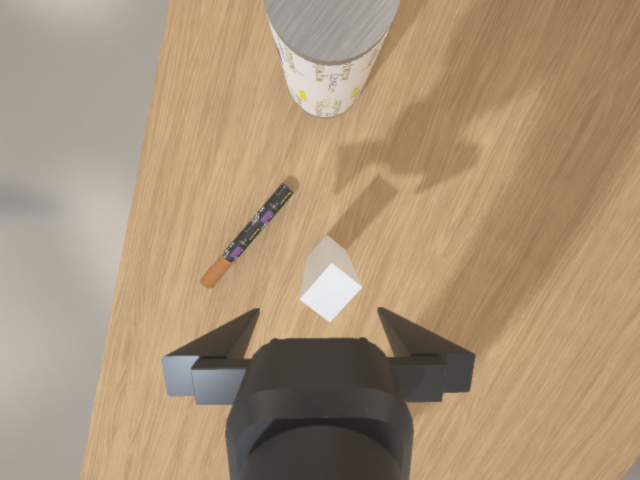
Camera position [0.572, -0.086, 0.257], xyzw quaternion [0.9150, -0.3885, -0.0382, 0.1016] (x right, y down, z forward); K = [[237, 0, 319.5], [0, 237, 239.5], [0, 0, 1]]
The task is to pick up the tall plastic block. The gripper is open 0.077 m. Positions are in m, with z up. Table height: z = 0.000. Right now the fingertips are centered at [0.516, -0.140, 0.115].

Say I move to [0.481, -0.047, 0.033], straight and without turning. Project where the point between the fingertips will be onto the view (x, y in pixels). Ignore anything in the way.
[222, 228]

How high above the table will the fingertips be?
0.033 m

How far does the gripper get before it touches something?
About 0.022 m

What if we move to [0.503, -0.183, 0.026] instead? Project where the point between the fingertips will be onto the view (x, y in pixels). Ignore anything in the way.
[338, 301]

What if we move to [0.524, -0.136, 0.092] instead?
[322, 282]

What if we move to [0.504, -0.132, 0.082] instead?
[300, 291]

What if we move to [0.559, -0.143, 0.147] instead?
[382, 289]
